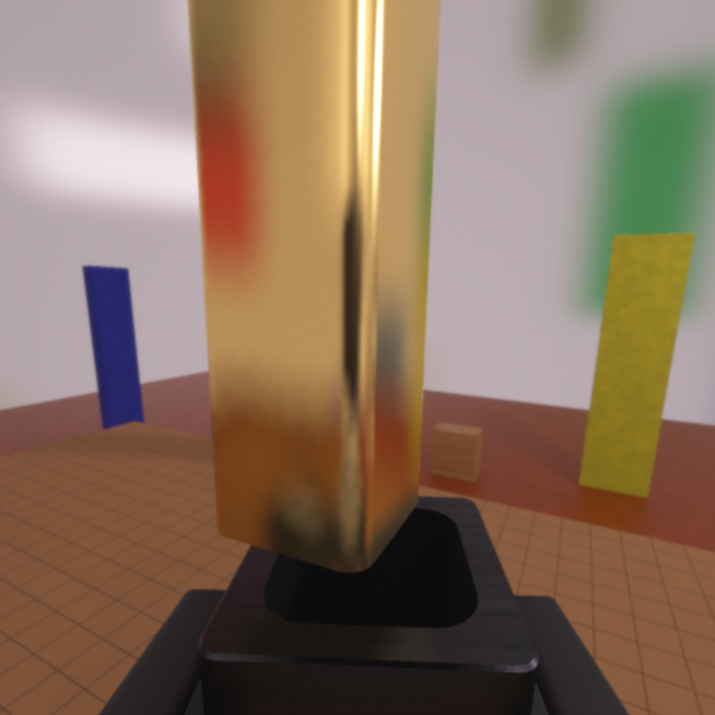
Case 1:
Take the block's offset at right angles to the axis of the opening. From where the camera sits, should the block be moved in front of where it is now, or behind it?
behind
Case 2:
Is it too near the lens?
Yes
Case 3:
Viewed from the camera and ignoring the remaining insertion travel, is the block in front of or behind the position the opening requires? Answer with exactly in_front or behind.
in_front
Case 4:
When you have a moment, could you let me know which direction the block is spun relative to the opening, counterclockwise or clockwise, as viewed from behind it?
Clockwise
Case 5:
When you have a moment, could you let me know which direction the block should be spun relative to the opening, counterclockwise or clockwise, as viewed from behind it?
Counterclockwise
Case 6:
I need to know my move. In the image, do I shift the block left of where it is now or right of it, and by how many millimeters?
Right of it, 6.1 mm
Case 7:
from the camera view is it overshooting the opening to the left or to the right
to the left
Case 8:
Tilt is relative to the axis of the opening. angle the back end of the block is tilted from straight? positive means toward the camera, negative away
-2°
